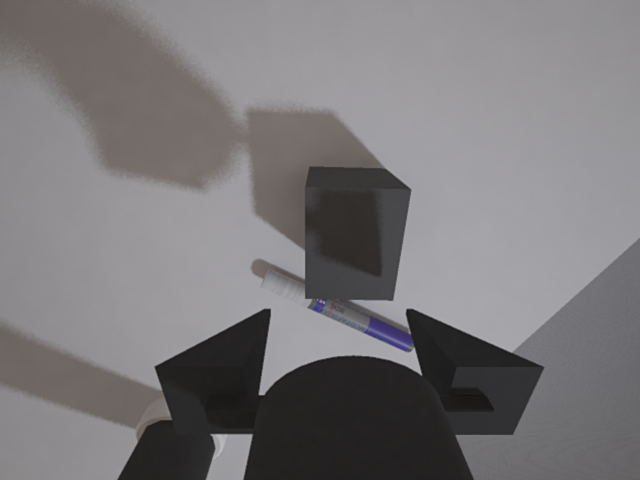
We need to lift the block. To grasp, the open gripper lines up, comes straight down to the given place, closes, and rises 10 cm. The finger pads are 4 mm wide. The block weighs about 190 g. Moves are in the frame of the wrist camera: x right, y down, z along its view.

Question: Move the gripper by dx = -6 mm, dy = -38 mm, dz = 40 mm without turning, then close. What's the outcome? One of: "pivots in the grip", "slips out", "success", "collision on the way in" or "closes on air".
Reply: collision on the way in

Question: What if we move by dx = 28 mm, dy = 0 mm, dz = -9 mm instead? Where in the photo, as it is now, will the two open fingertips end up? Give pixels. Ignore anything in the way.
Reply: (326, 315) and (469, 315)

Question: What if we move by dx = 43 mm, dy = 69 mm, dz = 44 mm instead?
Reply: (346, 396) and (449, 396)

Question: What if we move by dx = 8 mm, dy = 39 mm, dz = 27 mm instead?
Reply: (291, 362) and (405, 362)

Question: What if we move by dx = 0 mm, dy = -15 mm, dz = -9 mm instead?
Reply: (267, 283) and (411, 284)
